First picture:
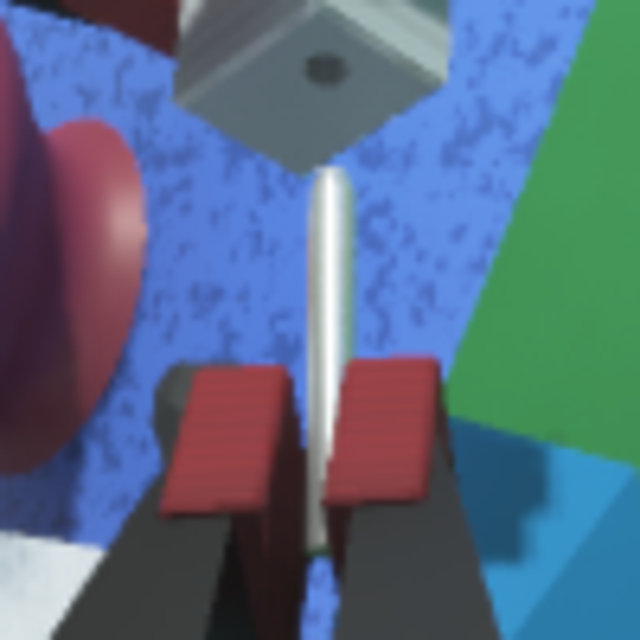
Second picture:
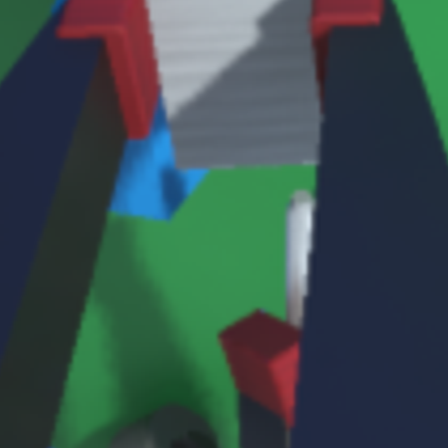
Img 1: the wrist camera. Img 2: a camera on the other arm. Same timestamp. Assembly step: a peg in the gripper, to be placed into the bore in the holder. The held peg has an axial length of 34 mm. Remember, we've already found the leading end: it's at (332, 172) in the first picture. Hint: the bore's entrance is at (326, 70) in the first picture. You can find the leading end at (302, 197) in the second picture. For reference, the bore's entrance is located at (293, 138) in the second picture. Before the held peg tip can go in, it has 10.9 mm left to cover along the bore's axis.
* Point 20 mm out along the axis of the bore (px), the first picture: (315, 248)
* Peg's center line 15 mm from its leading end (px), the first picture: (331, 330)
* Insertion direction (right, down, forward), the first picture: [-0.06, -0.81, 0.58]
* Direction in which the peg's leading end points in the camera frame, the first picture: [-0.07, -0.91, 0.41]
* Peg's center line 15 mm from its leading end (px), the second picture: (300, 268)
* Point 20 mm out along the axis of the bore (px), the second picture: (307, 255)
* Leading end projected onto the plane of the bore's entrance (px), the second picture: (294, 132)
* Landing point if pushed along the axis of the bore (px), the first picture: (338, 78)
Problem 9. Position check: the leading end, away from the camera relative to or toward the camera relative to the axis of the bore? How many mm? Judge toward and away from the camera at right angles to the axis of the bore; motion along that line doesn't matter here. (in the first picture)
Away, 1 mm
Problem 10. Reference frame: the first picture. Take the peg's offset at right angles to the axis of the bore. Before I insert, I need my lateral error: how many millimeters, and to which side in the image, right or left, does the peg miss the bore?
1 mm, right
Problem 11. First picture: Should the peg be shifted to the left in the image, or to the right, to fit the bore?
It should be shifted to the left.
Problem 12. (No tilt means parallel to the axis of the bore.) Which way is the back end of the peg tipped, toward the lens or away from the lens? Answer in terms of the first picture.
Away from the lens
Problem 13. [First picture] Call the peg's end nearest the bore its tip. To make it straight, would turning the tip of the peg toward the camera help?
No
